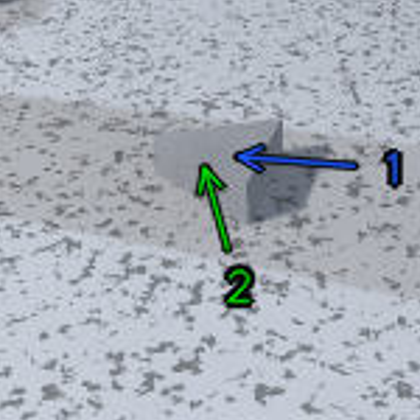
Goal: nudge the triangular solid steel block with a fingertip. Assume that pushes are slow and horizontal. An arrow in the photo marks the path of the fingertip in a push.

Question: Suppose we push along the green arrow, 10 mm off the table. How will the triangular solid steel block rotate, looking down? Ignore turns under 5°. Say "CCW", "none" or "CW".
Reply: none
